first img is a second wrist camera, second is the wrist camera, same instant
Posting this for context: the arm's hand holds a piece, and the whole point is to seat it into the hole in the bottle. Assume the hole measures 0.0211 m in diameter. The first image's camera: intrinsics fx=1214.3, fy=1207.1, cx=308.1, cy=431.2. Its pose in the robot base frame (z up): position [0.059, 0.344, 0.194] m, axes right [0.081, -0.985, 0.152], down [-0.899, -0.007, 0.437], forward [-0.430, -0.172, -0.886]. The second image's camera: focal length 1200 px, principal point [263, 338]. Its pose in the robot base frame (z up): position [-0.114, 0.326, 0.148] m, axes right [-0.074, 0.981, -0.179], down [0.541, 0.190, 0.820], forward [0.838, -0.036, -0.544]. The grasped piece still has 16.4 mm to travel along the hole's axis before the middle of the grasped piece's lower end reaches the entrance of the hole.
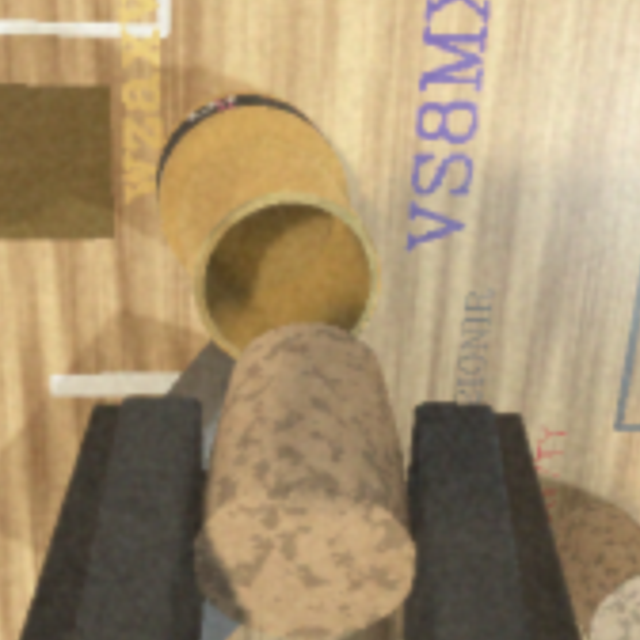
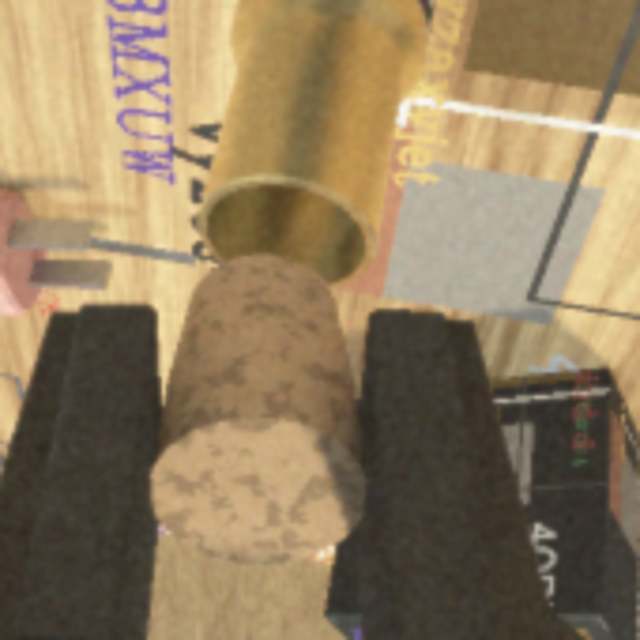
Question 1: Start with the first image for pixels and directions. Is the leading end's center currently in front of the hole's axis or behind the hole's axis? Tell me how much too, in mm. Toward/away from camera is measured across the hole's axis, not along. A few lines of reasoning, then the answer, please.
The first image: leading end at [308, 384], hole at [288, 285]
The second image: leading end at [262, 313], hole at [285, 239]
Let g be the gap along the axis, d the offset away from the first image's camera, and s the offset to the right in the first image
s ≈ -2.2 mm
In the first image it looks 11.4 mm out along the axis: 0.35 g + 0.93 d + 0.02 s = 11.4
In the second image it looks 9.1 mm out along the axis: 0.79 g - 0.55 d + 0.28 s = 9.1
Solving: g = 16.5 mm, d = 6.1 mm
=> behind, 6.1 mm
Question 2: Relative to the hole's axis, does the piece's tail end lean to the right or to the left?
left
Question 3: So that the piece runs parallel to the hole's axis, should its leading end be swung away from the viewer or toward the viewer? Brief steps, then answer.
Leading end at [308, 384]
20 mm back along its center line: [305, 506]
If it were straight, that would be at [338, 463]
The difference has a component of 32.2 px away from the viewer
At about 8.48 px/mm, that's 32.2 / 8.48 = 3.8 mm
Its tail end leans asin(3.8 / 20) = 11° that way, so its leading end points toward the viewer
=> away
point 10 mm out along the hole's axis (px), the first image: [299, 313]
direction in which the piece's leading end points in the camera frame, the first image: [0.01, -0.66, 0.75]
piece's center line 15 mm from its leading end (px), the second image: [260, 402]
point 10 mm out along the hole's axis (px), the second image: [272, 301]
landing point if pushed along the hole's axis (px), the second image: [286, 207]
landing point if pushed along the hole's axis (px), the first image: [288, 332]
